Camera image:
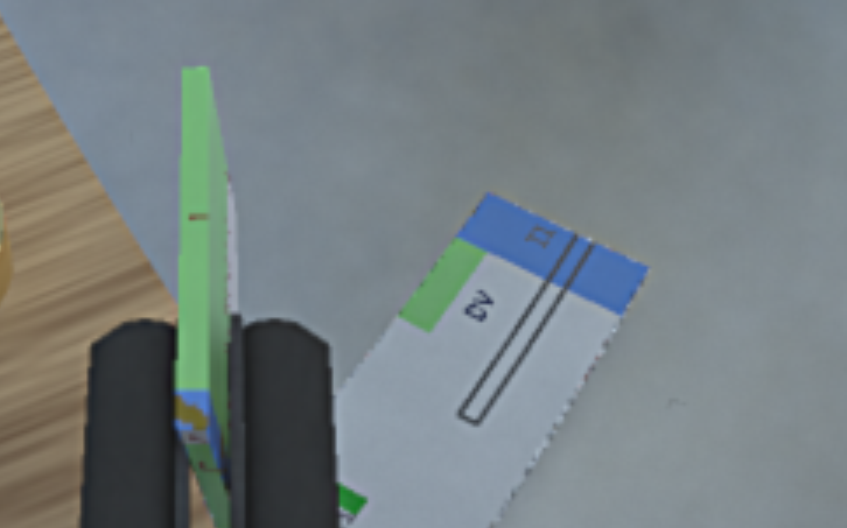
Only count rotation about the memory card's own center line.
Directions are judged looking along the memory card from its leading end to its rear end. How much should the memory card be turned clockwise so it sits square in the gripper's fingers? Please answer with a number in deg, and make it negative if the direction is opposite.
-6

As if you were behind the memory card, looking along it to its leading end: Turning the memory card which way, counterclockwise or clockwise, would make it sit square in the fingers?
Clockwise

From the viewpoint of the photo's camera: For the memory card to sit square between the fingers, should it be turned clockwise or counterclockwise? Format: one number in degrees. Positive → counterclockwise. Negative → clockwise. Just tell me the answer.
-6

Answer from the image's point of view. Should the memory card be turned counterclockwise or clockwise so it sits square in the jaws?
Clockwise
